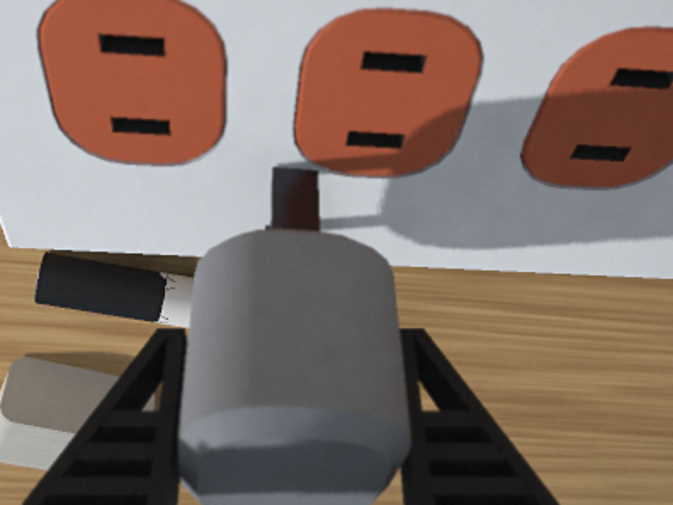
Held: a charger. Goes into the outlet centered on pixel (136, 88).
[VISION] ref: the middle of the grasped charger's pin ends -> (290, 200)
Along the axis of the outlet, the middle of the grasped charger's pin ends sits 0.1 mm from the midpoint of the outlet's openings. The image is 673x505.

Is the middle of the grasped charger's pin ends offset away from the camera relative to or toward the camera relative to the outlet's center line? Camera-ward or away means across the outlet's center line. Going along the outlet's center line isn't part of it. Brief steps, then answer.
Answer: Tip at (290, 200), outlet at (136, 88)
Gap along the axis ≈ 0.1 mm
Pushed straight in, it lands at (290, 199)
Its miss has a component of 96.0 px away from the camera
Scale that way ≈ 5.33 px/mm
Offset = 96.0 / 5.33 = 18.0 mm
So: Away
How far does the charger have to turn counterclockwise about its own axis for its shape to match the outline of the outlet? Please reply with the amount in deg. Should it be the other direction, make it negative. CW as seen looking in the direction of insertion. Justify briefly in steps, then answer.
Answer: Across its tip, its midline runs from (268, 199) to (311, 202)
Matched to the outlet, that would run from (268, 199) to (311, 201)
So it's rolled about 1° clockwise
So: +1
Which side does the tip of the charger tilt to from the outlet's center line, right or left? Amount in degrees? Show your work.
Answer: Tip at (290, 200)
30 mm back along its center line: (290, 390)
If it were straight, that would be at (290, 390)
The difference has a component of 0.0 px right
At about 8.32 px/mm, that's 0.0 / 8.32 = 0.0 mm
Its tail end leans asin(0.0 / 30) = 0° that way
So: 0°
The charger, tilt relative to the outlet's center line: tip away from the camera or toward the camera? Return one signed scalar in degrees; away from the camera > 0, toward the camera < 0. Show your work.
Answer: If it were straight, the charger would be seen about 49° from end-on
It's seen about 49° from end-on
Its tail end leans 49 - 49 = 0°
So: 0
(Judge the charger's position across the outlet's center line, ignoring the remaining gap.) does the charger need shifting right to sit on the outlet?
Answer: no
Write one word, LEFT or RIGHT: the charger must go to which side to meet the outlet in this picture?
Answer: LEFT
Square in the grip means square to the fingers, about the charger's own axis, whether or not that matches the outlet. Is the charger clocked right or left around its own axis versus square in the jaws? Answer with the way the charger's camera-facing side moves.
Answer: Right
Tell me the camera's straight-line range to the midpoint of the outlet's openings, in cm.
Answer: 9.5 cm
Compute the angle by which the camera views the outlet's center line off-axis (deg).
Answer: 42
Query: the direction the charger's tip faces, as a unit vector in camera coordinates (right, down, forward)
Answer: [0.00, -0.79, 0.61]
